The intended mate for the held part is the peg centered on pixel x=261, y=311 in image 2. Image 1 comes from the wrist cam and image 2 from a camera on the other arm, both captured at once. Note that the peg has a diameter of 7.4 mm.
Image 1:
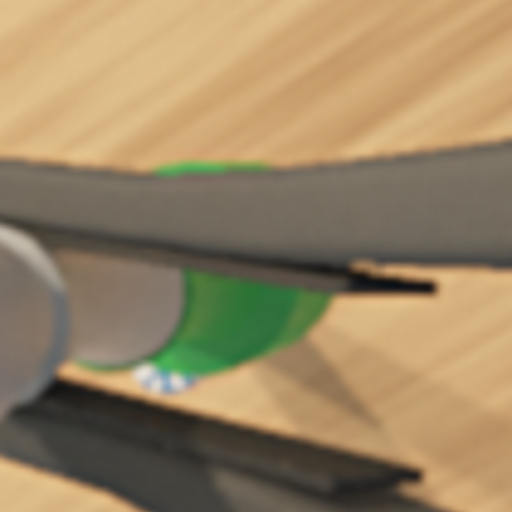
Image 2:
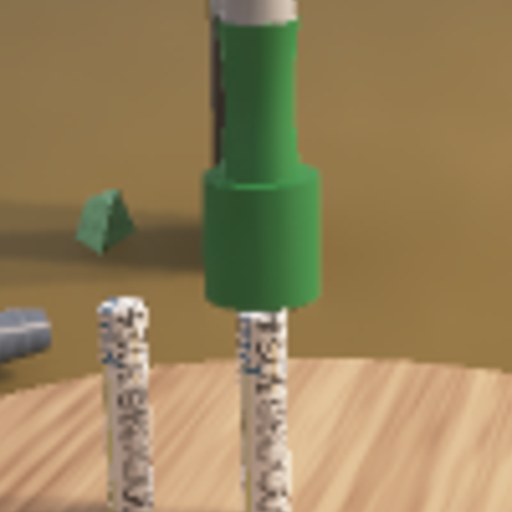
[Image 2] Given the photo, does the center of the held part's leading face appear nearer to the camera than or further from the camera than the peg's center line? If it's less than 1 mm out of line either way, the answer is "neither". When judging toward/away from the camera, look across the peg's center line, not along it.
Nearer
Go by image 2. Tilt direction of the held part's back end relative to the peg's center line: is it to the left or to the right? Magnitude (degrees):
0°
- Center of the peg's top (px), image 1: (165, 354)
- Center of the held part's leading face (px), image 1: (243, 257)
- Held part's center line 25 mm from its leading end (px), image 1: (165, 275)
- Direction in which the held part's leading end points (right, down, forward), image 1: [0.46, 0.00, 0.89]
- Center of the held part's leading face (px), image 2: (262, 295)
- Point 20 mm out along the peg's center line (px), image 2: (259, 182)
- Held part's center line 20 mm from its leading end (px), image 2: (260, 160)
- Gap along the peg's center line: 6.3 mm
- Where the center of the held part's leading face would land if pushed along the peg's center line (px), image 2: (263, 337)
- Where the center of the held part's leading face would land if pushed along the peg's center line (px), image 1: (259, 253)
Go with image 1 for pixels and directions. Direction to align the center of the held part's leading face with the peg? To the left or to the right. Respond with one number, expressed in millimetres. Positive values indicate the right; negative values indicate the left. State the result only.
-8.5
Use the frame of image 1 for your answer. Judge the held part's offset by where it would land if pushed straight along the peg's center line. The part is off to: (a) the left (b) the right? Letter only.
b
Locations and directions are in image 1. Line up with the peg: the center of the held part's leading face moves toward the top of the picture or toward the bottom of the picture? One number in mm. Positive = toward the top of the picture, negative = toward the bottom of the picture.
-9.5
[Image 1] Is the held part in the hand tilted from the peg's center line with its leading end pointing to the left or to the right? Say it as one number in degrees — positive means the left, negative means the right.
0
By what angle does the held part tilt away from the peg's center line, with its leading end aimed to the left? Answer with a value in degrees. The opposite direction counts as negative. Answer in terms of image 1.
0
